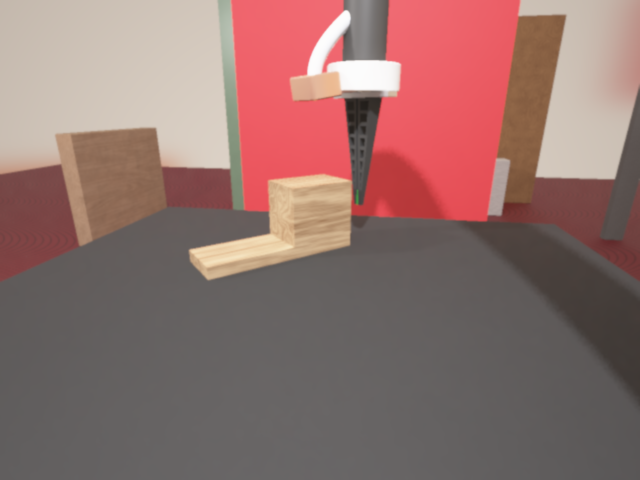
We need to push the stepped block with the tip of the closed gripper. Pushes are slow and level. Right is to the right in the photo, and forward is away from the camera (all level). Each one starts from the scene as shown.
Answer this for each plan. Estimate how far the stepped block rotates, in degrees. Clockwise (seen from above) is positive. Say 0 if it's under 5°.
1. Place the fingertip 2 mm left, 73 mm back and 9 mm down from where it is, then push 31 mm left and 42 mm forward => -18
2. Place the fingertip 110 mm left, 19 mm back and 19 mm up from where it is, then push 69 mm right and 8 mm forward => 12
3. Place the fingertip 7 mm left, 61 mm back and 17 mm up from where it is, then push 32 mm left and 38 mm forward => -22
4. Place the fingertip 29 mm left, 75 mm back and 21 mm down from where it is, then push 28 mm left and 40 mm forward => -22
